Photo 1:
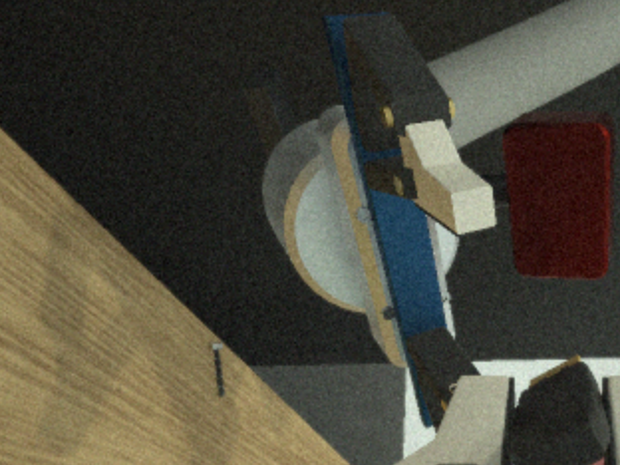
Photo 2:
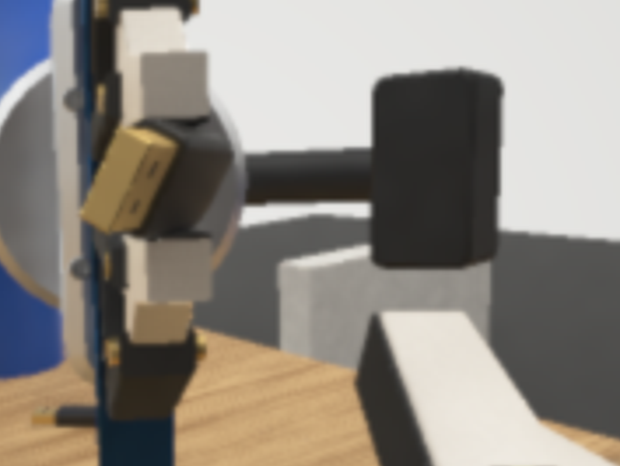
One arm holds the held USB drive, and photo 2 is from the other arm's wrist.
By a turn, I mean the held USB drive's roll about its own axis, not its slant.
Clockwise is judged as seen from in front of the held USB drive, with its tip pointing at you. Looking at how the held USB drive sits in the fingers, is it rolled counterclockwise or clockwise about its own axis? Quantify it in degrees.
Clockwise, 29 degrees
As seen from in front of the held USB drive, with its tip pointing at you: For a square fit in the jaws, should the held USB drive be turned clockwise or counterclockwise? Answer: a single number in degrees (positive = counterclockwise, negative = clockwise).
29
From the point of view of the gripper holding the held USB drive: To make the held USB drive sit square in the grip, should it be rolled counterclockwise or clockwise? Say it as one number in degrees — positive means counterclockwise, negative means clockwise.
-29
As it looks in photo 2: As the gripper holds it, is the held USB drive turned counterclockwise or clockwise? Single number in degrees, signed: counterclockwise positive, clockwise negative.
-29
